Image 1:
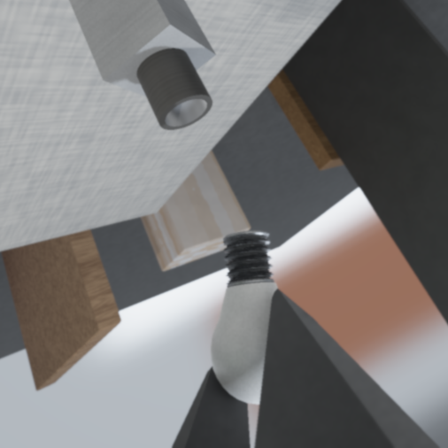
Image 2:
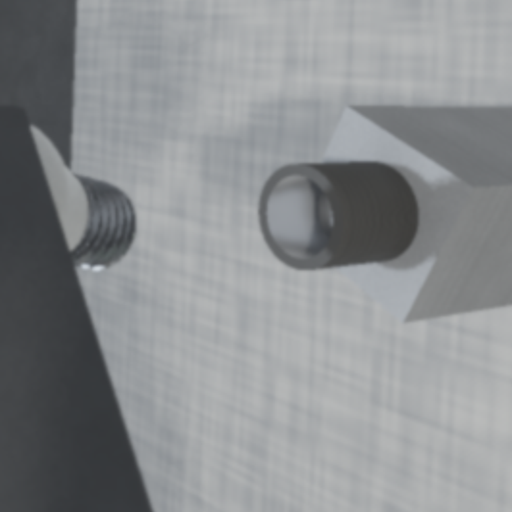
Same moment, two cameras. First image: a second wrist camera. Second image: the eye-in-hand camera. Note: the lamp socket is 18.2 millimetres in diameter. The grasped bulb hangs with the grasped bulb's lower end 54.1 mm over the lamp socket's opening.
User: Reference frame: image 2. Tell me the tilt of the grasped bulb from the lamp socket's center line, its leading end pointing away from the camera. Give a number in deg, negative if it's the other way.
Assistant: +19

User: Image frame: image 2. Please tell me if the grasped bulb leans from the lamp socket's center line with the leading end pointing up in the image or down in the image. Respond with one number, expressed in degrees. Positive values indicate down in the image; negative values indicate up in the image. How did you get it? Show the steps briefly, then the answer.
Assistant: Leading end at (101, 225)
10 mm back along its center line: (71, 218)
If it were straight, that would be at (59, 228)
The difference has a component of 8.8 px up in the image
At about 5.4 px/mm, that's 8.8 / 5.4 = 1.6 mm
Its tail end leans asin(1.6 / 10) = 9° that way, so its leading end points down in the image
Answer: +9

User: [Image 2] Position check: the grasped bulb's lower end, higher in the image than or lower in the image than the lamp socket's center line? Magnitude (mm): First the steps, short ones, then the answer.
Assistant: Leading end at (101, 225), lamp socket at (298, 216)
Gap along the axis ≈ 54.1 mm
Pushed straight in, it lands at (298, 211)
Its miss has a component of 5.3 px up in the image
Scale that way ≈ 4.6 px/mm
Offset = 5.3 / 4.6 = 1.2 mm
Answer: Higher, 1.2 mm
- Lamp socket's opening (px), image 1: (186, 113)
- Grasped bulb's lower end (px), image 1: (245, 235)
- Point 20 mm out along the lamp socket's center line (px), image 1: (207, 154)
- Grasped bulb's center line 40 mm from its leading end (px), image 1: (258, 363)
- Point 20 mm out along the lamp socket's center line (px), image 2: (231, 221)
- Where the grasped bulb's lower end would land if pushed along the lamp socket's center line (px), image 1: (185, 114)

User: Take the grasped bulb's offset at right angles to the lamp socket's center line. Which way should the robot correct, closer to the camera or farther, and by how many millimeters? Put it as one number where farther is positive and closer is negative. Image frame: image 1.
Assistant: -0.9 mm

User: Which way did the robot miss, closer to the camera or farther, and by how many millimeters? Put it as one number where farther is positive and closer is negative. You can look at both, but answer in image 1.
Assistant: +0.9 mm
